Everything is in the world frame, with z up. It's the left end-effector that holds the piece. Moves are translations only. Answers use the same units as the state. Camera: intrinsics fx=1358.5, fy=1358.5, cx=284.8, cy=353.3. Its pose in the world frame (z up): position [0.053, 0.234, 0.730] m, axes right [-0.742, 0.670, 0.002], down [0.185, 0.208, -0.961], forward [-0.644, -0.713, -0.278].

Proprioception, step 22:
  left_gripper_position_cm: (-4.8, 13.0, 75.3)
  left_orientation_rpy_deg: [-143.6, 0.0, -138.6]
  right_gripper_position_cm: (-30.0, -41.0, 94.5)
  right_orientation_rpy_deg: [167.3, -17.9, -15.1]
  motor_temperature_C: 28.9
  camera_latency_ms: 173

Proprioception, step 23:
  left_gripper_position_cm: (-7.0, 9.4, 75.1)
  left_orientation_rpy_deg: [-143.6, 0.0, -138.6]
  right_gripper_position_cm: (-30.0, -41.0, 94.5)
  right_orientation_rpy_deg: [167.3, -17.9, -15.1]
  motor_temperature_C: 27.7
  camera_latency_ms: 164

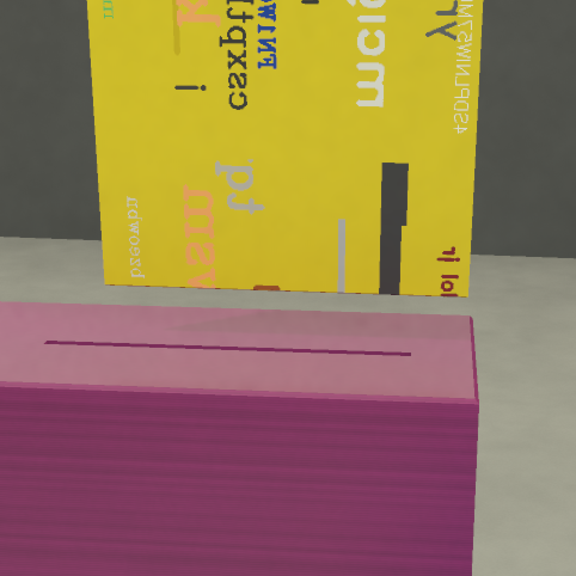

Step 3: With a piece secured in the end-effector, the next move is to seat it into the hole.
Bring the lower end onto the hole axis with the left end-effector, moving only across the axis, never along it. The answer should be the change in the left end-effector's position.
(0.7, -0.5, 0.0)

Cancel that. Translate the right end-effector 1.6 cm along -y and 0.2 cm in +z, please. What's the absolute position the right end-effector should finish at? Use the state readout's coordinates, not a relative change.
(-30.0, -42.6, 94.7)
